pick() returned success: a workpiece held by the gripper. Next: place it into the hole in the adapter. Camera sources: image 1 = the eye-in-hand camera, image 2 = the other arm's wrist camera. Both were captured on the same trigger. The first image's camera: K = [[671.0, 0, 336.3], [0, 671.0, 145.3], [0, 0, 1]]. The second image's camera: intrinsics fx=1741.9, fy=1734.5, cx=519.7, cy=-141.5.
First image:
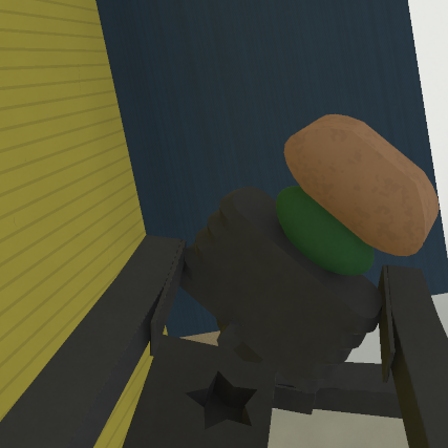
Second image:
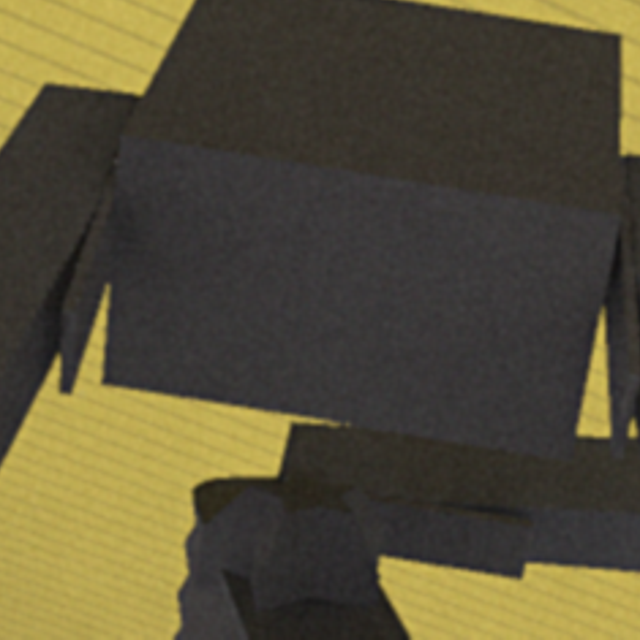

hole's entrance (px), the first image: [223, 401]
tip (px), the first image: [235, 340]
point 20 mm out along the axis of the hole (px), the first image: [238, 346]
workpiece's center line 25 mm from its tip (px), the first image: [286, 276]
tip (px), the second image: [309, 493]
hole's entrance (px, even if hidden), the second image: [336, 332]
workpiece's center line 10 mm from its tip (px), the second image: [295, 586]
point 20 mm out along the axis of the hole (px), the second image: [314, 493]
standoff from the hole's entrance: 21 mm
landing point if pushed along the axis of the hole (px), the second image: [331, 323]
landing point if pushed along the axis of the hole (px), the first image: [219, 398]
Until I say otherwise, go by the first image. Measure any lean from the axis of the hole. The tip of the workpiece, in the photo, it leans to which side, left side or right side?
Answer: left
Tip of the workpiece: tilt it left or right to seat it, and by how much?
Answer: Right by 19°
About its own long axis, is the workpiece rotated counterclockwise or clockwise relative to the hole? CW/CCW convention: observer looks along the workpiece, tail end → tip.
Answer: clockwise
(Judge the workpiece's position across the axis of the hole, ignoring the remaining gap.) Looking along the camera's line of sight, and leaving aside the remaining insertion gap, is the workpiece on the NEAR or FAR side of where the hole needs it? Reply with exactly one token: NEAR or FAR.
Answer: FAR
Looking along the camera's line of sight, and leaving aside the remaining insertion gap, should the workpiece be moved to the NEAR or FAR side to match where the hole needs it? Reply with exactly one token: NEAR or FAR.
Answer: NEAR
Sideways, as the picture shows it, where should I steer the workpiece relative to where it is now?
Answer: Further right
